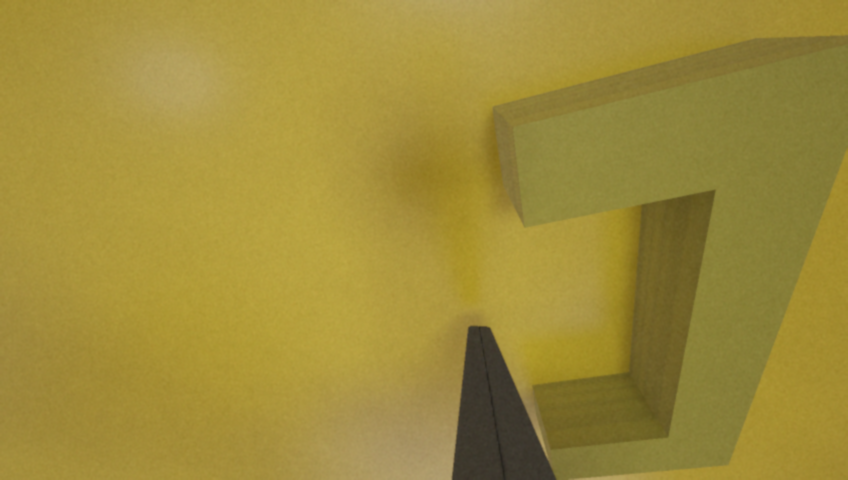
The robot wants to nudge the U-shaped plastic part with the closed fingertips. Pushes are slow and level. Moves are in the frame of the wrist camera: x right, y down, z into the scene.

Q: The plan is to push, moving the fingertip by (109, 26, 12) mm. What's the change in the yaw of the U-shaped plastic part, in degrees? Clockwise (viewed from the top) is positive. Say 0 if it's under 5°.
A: -28
